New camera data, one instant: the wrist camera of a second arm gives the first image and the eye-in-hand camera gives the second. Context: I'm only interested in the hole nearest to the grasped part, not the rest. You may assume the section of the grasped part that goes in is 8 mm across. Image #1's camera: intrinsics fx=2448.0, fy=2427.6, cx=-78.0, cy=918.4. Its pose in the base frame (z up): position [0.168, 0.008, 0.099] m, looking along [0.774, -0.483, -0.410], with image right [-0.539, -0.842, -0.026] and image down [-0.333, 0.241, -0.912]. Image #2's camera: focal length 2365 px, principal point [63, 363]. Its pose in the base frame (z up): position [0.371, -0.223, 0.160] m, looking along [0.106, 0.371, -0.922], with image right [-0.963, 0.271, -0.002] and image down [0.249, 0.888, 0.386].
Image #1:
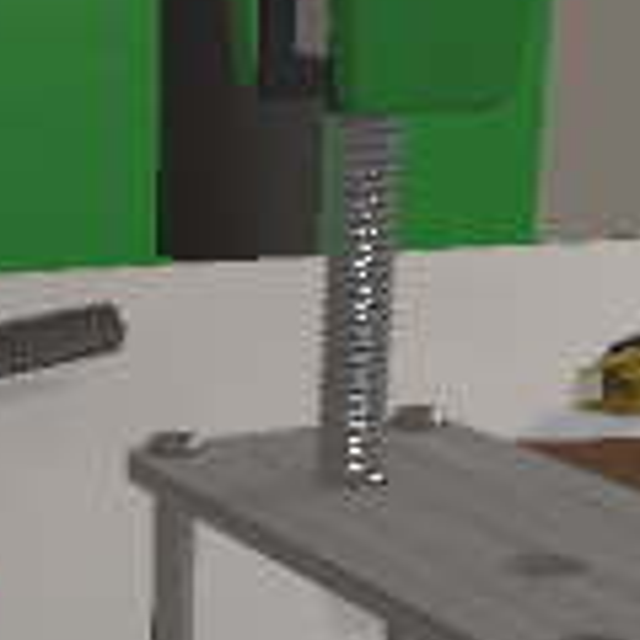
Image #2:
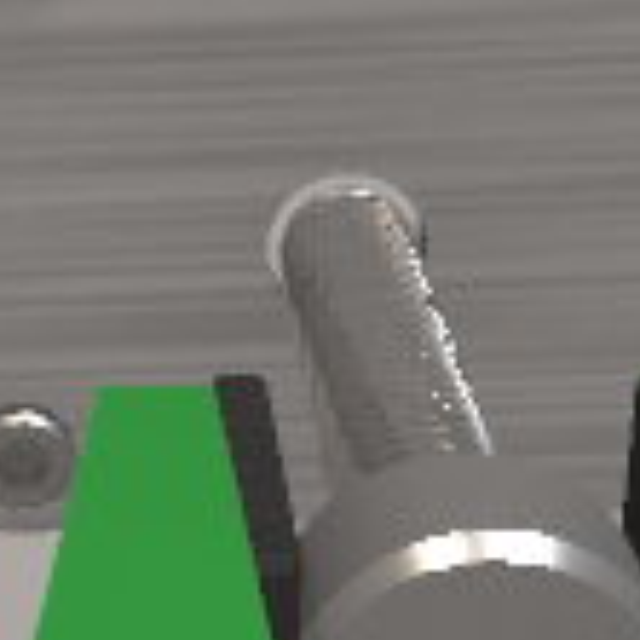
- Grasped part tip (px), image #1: [349, 477]
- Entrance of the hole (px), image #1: [348, 479]
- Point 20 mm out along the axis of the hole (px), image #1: [356, 296]
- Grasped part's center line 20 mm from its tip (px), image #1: [358, 294]
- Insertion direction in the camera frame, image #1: [0.03, 0.91, 0.41]
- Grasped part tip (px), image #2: [346, 249]
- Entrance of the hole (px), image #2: [346, 250]
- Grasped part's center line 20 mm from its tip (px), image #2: [385, 383]
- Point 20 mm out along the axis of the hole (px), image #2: [389, 387]
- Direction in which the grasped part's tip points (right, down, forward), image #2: [0.01, -0.38, 0.92]
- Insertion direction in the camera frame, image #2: [0.00, -0.39, 0.92]
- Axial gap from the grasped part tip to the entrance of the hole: 0.2 mm
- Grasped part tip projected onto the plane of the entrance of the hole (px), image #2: [345, 248]
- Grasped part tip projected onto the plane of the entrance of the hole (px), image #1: [349, 479]

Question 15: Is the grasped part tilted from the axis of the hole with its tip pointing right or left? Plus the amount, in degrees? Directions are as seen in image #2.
0°

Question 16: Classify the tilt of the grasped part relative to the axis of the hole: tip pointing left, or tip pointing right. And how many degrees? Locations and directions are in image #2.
0°

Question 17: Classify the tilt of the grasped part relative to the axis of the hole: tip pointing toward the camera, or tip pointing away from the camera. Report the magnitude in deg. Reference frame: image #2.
1° away

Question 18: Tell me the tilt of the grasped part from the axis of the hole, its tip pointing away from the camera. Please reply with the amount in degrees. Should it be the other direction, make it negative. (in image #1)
-1

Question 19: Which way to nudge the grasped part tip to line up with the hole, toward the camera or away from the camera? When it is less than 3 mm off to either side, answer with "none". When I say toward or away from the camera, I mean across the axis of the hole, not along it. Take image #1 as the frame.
none
